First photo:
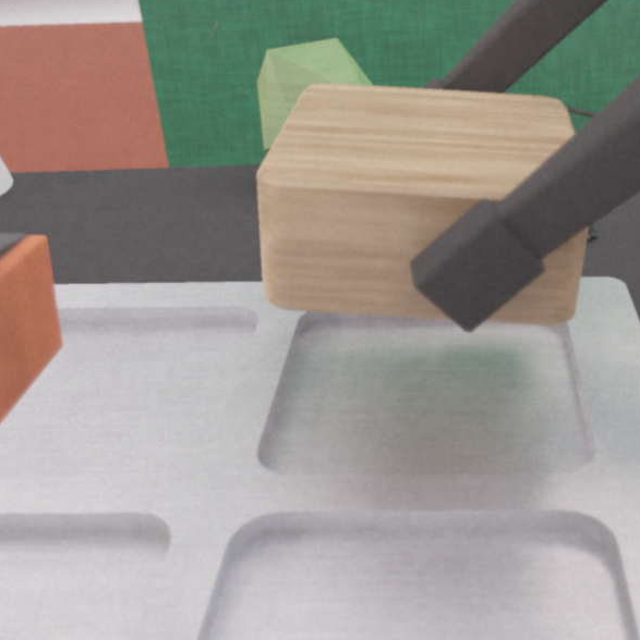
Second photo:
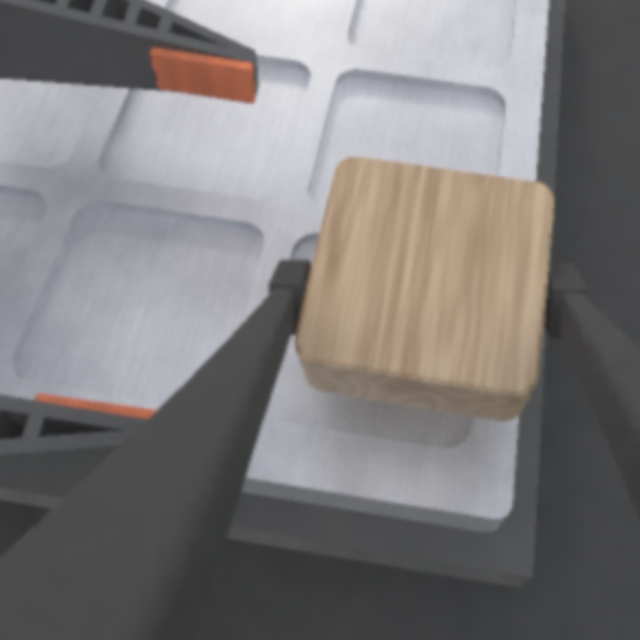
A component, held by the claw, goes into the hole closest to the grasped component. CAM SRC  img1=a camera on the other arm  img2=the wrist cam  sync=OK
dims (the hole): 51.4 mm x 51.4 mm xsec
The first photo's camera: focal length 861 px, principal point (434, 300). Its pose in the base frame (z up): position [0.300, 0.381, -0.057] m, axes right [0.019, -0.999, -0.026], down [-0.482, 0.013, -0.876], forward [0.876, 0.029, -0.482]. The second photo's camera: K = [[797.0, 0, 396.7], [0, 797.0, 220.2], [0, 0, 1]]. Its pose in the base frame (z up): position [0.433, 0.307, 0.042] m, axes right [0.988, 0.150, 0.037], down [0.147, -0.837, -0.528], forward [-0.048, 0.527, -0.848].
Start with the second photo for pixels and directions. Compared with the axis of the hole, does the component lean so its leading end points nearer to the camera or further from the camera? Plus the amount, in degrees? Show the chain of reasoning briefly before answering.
Leading end at (426, 304)
20 mm back along its center line: (429, 267)
If it were straight, that would be at (433, 261)
The difference has a component of 6.6 px nearer to the camera
At about 4.29 px/mm, that's 6.6 / 4.29 = 1.5 mm
Its top leans asin(1.5 / 20) = 4° that way, so its leading end points further from the camera
=> Further, 4°
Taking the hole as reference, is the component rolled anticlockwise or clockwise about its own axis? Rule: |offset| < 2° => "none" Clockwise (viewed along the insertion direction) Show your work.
Across its leading end, its midline runs from (327, 288) to (527, 319)
Matched to the hole, that would run from (326, 289) to (528, 318)
So it's rolled about 1° clockwise
=> none
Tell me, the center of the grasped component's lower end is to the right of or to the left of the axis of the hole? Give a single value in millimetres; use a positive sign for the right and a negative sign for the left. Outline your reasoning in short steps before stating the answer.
Leading end at (426, 304), hole at (377, 332)
Gap along the axis ≈ 19.0 mm
Pushed straight in, it lands at (421, 337)
Its miss has a component of 44.4 px to the right
Scale that way ≈ 4.06 px/mm
Offset = 44.4 / 4.06 = 10.9 mm
=> 10.9
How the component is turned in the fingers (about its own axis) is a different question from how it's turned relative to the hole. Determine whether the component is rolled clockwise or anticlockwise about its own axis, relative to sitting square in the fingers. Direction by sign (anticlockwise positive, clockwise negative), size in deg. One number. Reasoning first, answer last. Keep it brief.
Across its leading end, its midline runs from (327, 288) to (527, 319)
Square in the fingers, that would run from (325, 302) to (528, 305)
So it's rolled about 8° clockwise
=> -8
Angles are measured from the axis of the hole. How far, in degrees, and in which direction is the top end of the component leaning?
2° to the left
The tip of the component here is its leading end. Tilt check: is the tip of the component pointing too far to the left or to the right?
right
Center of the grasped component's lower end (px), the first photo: (424, 248)
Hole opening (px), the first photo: (428, 376)
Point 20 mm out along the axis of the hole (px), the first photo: (425, 272)
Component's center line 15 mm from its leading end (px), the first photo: (428, 167)
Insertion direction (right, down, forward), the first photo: [0.03, 0.88, 0.48]
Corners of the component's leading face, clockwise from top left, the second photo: (346, 201), (536, 229), (518, 421), (305, 386)
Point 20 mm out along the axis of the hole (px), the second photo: (378, 296)
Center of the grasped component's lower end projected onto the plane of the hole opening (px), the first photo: (427, 342)
